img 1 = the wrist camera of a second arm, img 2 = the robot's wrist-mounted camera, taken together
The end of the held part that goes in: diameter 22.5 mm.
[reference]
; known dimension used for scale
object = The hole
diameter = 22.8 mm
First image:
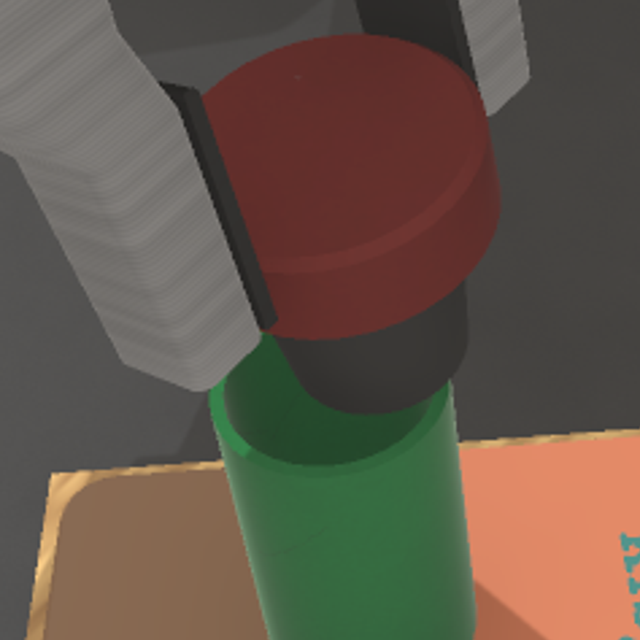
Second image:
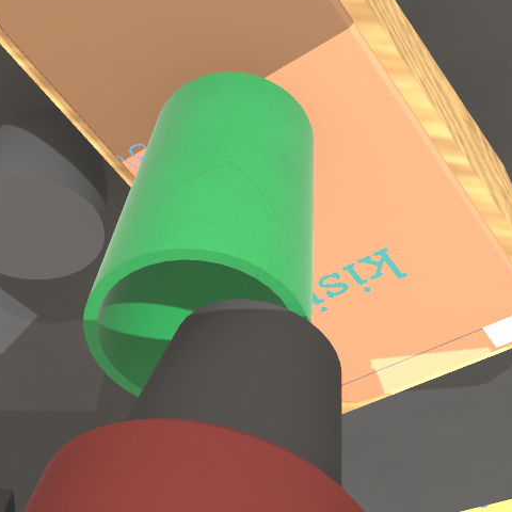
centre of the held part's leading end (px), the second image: (255, 364)
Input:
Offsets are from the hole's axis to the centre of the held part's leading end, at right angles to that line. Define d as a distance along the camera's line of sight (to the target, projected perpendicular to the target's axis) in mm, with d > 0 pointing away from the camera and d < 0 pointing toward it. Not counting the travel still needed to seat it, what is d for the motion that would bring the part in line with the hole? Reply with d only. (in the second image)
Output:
-1.4
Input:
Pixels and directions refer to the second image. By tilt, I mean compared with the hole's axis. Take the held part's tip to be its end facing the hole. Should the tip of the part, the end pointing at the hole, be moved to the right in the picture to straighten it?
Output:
No
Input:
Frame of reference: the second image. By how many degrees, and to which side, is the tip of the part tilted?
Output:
8° to the right
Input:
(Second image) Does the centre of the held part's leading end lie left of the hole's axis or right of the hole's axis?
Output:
right
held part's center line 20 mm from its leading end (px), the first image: (341, 217)
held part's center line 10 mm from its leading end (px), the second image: (235, 440)
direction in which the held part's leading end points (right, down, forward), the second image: [0.19, -0.49, 0.85]
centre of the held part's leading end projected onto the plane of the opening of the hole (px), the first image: (379, 351)
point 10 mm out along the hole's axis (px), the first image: (315, 318)
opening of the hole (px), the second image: (197, 338)
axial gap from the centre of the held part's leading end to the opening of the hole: 1.4 mm
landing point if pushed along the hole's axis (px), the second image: (256, 355)
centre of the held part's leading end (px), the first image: (378, 342)
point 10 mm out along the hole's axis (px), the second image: (182, 412)
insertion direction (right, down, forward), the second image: [0.06, -0.50, 0.86]
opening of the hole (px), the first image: (328, 384)
